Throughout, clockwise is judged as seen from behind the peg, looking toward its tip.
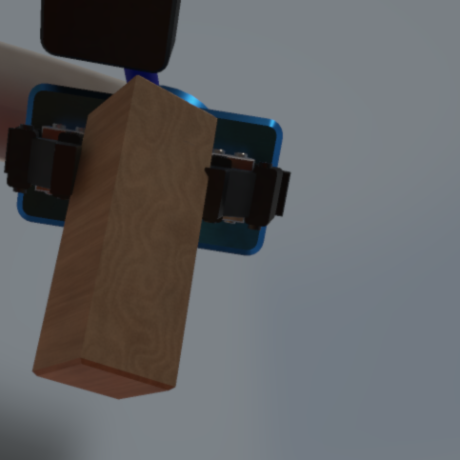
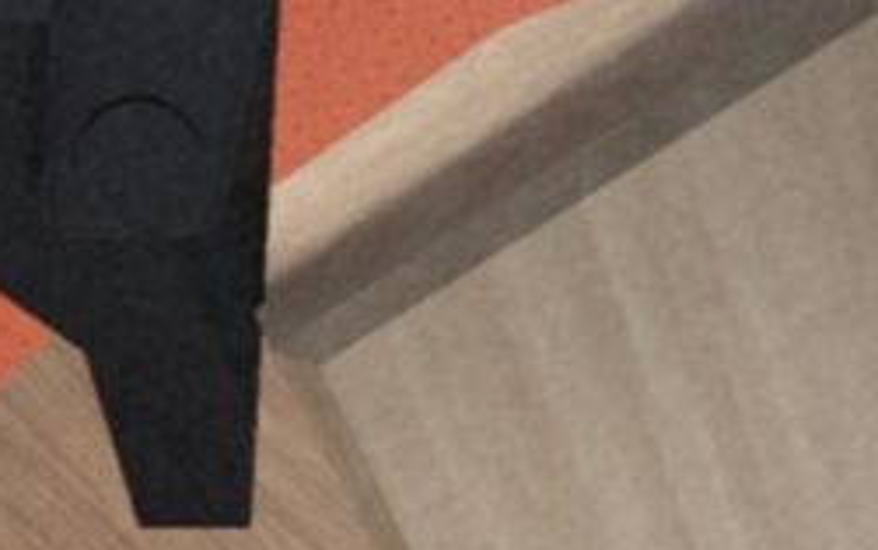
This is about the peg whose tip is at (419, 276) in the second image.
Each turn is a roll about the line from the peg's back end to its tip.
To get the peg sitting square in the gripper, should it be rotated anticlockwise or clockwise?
Clockwise
